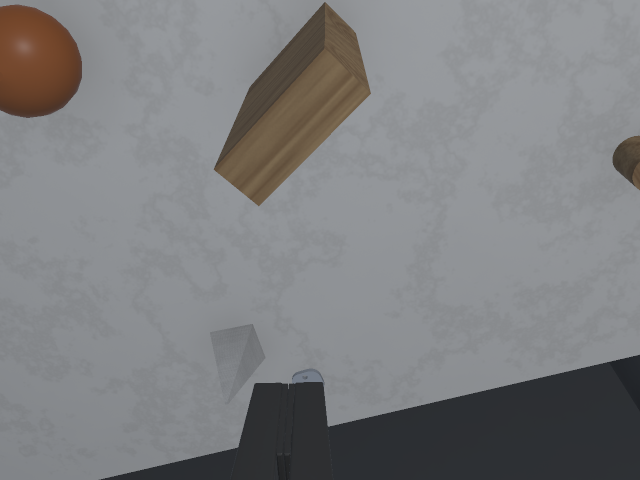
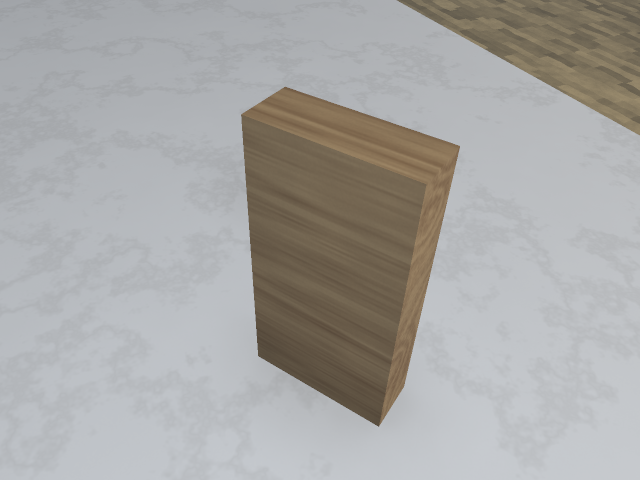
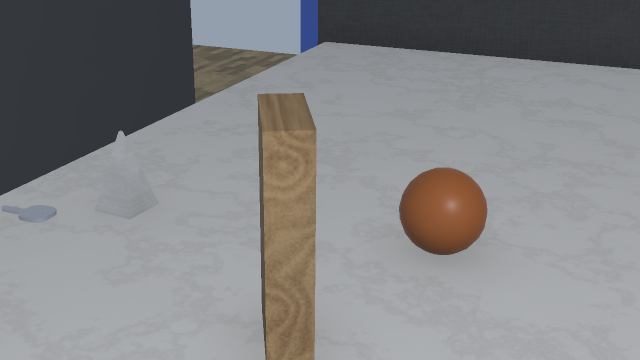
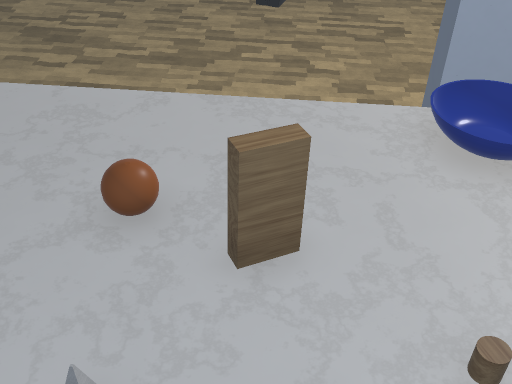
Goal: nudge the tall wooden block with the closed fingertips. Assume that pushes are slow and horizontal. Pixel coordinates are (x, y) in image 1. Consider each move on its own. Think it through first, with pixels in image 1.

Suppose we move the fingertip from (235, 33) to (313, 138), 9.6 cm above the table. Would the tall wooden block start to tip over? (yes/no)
Center of mass: (296, 89)
The push is 9.6 cm up, and the edge of the base is 1.2 cm past the center of mass.
Tipping takes table friction over about 0.1, and most tables have more.
Answer: yes

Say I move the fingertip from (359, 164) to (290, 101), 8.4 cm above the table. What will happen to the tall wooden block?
Center of mass: (296, 89)
The push is 8.4 cm up, and the edge of the base is 1.1 cm past the center of mass.
Tipping takes table friction over about 0.1, and most tables have more.
Answer: It starts to tip over.
